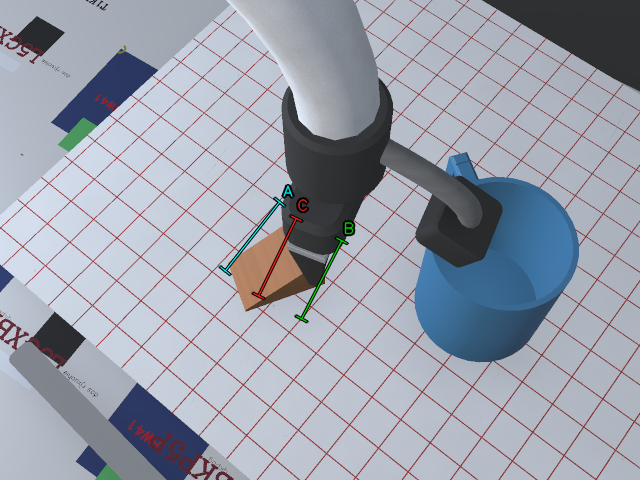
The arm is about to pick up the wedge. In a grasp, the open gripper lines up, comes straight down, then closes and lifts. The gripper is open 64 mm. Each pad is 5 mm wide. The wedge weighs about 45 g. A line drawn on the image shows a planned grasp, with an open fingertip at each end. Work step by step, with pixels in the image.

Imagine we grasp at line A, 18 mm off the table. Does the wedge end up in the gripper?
Open fingertips: [225, 270] and [279, 202]
Way in: clear.
Between the pads: nothing. They close 3 mm to the side of it.
Answer: No
